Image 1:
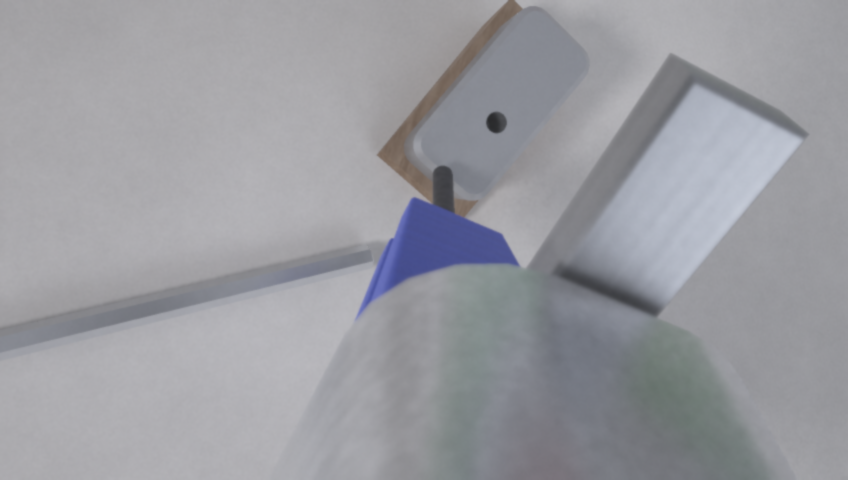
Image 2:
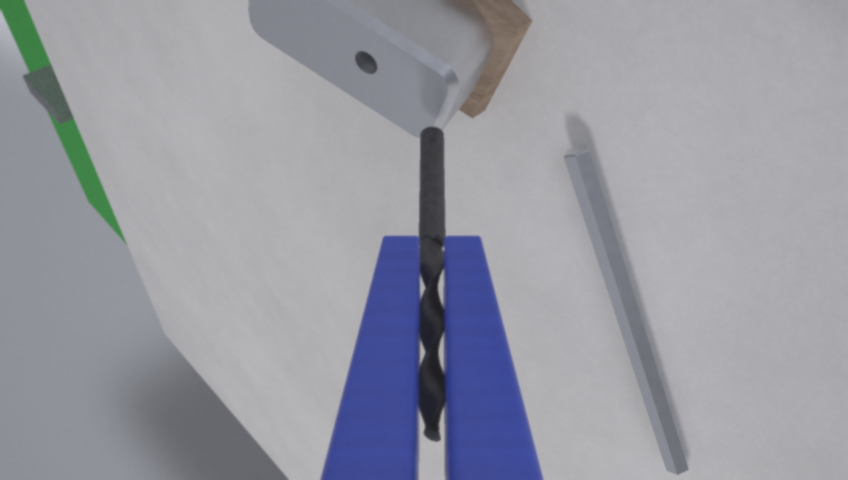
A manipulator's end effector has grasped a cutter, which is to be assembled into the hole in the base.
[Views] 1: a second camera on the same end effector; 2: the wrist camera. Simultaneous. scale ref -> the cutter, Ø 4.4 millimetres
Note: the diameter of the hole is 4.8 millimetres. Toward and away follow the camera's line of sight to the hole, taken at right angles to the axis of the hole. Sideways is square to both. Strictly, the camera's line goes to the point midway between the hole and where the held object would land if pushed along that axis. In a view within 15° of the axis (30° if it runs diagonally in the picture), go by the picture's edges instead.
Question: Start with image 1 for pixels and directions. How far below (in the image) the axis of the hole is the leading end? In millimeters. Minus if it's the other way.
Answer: 11.4
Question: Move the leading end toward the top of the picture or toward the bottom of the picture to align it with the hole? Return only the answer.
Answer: Up
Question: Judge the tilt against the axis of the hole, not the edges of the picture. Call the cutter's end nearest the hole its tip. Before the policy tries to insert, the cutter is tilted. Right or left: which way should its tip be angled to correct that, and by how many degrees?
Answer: Left, 10 degrees
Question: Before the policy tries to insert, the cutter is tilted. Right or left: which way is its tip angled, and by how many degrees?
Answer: Right, 10 degrees
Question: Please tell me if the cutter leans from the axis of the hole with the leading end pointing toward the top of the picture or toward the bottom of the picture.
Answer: Up
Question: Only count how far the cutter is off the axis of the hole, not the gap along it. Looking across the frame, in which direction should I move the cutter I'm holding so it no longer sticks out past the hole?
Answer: To the right.
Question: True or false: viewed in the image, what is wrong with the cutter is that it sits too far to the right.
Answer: False
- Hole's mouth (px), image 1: (496, 122)
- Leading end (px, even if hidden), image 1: (442, 173)
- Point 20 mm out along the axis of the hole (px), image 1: (525, 113)
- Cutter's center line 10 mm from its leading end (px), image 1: (443, 195)
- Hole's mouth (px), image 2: (366, 62)
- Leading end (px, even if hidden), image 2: (432, 133)
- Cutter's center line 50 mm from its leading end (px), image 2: (432, 388)
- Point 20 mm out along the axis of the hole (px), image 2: (302, 130)
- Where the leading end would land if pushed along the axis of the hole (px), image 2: (441, 121)
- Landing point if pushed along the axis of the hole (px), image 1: (439, 173)
